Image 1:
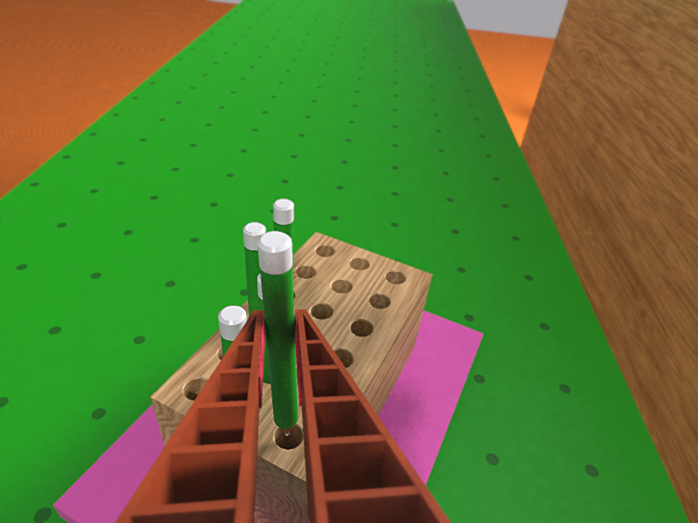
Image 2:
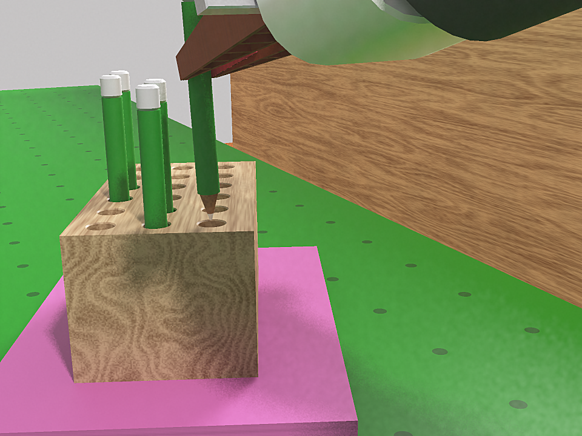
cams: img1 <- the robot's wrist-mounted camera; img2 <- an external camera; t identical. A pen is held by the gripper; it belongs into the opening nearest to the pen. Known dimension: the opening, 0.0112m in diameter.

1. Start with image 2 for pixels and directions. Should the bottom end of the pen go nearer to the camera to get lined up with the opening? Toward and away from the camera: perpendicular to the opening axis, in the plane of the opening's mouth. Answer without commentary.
No
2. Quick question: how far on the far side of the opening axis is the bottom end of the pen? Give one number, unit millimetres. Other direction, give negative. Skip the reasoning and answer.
-0.8
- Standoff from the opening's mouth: 1.7 mm
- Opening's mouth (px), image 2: [211, 223]
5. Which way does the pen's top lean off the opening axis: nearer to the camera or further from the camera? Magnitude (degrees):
Nearer, 1°
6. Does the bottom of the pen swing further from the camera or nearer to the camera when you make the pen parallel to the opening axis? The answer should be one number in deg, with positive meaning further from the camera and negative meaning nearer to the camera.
-1
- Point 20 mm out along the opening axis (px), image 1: [288, 406]
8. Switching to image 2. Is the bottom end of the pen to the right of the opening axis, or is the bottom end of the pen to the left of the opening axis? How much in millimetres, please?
Left, 0.2 mm
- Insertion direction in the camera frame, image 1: [-0.08, 0.78, 0.63]
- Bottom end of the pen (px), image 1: [287, 434]
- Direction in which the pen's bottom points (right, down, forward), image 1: [-0.04, 0.77, 0.63]
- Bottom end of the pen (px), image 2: [210, 219]
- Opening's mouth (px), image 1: [288, 435]
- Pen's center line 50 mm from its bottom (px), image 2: [201, 97]
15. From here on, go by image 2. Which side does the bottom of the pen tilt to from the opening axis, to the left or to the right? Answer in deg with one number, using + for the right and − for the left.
+2
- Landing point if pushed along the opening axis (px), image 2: [211, 223]
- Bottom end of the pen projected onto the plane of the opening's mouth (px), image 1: [287, 437]
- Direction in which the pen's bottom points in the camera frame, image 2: [0.05, 0.95, 0.29]
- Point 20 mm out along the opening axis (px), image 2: [209, 175]
